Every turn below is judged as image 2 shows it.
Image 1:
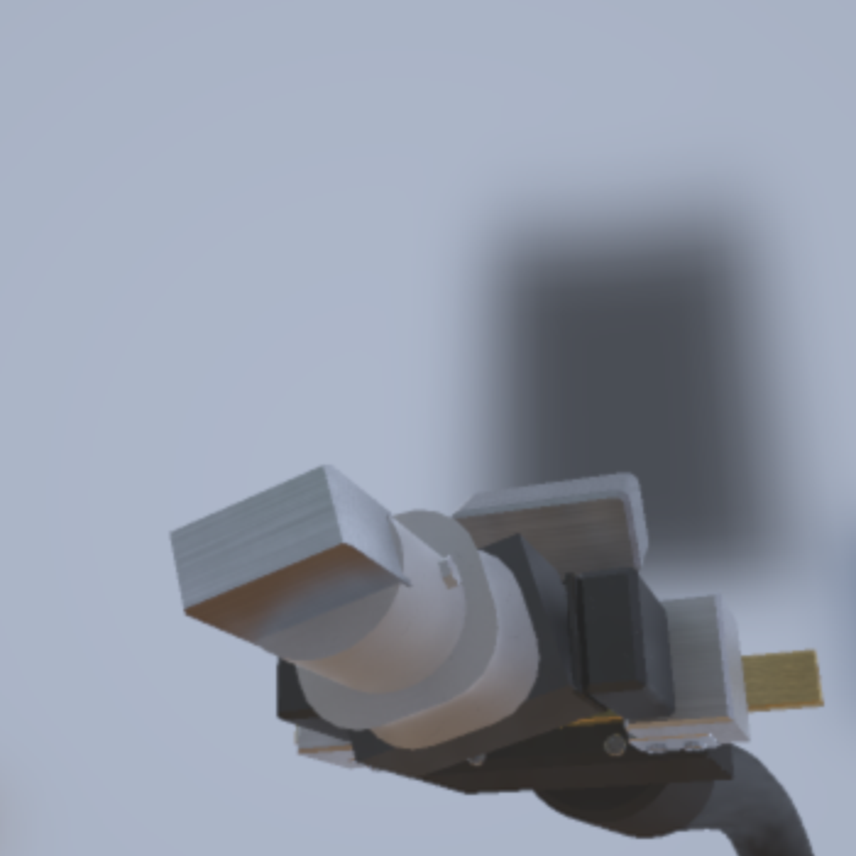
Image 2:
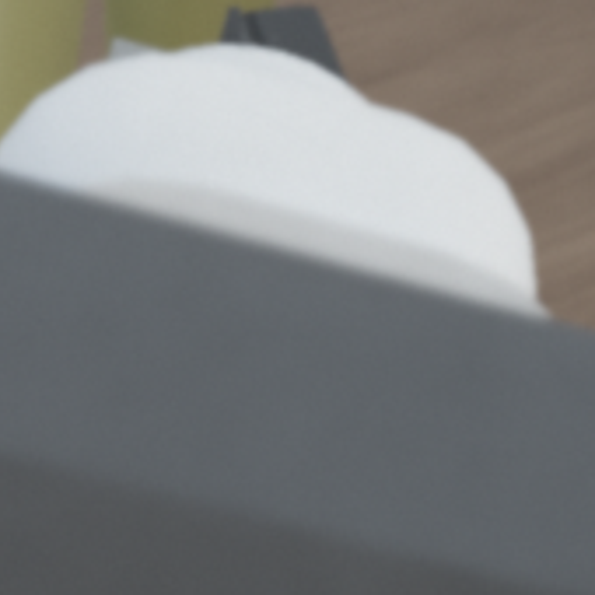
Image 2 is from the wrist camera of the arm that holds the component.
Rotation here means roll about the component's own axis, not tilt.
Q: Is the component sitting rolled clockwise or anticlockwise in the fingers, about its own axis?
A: Clockwise
